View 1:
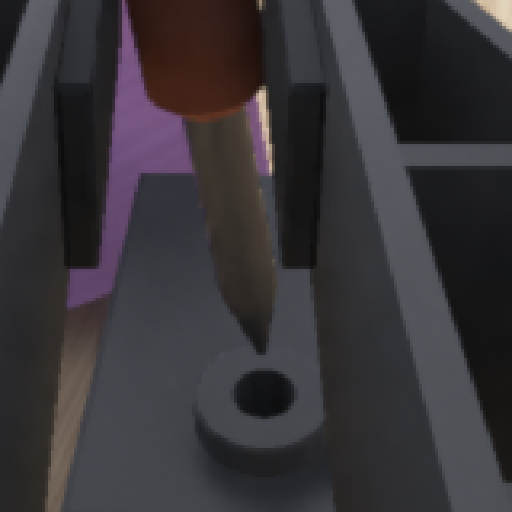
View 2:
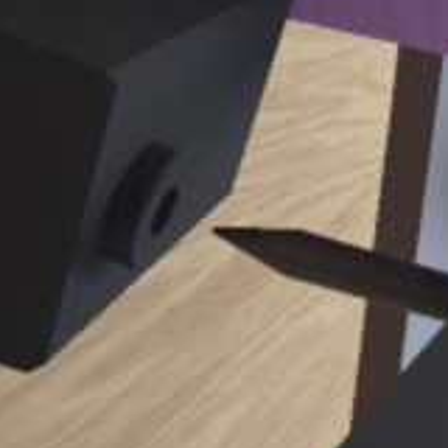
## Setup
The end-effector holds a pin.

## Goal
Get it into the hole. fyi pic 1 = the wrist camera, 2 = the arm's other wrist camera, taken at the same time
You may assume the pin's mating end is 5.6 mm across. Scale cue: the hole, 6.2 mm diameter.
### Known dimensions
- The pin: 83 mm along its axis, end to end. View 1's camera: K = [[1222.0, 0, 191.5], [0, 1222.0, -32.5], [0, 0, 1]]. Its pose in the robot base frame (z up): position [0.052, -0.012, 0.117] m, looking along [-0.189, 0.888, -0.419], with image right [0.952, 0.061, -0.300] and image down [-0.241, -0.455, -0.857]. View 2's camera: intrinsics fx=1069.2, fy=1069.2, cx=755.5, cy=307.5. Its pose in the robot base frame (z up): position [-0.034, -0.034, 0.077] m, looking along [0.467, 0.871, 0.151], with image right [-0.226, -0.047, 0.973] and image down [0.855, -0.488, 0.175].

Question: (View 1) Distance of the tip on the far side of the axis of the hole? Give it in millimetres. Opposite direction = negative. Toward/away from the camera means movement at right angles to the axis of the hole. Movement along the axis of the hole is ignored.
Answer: 0.2
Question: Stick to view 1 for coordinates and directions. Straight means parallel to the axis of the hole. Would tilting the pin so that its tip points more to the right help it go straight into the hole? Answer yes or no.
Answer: no
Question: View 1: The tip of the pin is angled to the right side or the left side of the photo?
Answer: It is angled to the right side.
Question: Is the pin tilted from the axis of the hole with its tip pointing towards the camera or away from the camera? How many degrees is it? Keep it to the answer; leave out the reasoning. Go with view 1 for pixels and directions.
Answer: towards, 1°
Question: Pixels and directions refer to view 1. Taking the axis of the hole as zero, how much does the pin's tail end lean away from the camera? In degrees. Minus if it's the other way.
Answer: 1
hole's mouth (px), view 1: (264, 393)
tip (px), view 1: (261, 352)
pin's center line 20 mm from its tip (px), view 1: (228, 184)
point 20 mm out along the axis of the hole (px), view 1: (257, 232)
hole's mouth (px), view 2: (164, 211)
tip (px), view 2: (213, 229)
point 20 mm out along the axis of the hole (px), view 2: (345, 283)
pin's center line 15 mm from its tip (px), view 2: (351, 269)
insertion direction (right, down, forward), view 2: [-0.89, -0.38, -0.25]
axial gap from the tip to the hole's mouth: 5.2 mm
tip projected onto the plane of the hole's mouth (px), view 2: (164, 210)
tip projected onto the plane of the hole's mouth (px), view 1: (263, 391)
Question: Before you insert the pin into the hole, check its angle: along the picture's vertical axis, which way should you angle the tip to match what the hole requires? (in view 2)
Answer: Up
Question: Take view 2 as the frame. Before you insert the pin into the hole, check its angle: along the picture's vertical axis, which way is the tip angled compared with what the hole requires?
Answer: Down
